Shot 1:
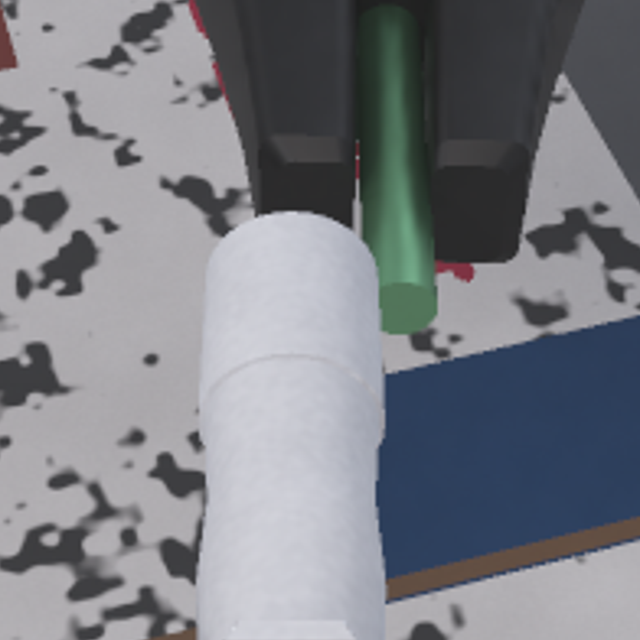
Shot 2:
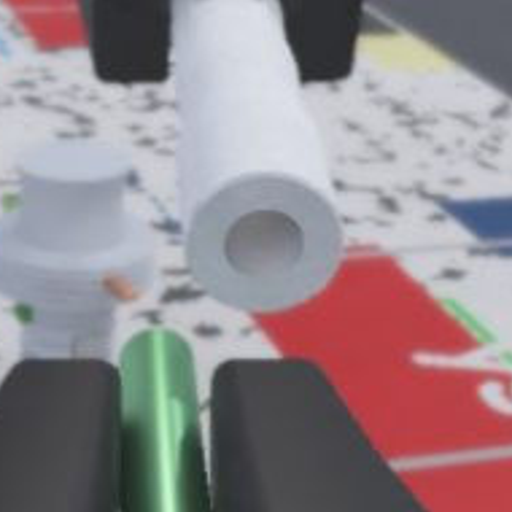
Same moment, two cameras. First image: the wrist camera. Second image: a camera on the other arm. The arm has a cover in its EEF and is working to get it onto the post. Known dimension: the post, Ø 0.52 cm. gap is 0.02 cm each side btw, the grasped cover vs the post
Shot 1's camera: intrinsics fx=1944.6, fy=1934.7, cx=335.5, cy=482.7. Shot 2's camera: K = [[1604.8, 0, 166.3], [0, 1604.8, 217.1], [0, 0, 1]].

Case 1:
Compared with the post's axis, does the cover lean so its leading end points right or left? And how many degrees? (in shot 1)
0.1° left
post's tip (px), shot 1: [400, 308]
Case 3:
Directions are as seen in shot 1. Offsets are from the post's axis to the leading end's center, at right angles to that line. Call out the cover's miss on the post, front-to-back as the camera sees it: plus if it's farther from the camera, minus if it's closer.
-7.2 mm
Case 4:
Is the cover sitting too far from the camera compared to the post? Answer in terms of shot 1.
No
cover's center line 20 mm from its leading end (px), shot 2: [242, 123]
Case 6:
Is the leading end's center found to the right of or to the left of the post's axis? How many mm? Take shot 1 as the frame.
7.4 mm left
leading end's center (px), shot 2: [264, 245]
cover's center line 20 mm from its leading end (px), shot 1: [291, 489]
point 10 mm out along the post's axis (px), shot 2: [152, 299]
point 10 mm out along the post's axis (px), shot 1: [406, 414]
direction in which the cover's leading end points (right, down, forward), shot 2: [0.03, 0.48, -0.88]
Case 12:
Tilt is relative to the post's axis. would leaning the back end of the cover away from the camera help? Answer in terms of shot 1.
yes
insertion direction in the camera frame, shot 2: [0.03, 0.38, -0.92]
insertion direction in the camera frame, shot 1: [-0.01, -0.77, 0.64]
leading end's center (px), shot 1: [291, 278]
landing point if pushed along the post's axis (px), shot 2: [269, 269]
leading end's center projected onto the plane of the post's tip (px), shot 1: [291, 236]
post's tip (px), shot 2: [156, 361]
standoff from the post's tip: 4.1 mm
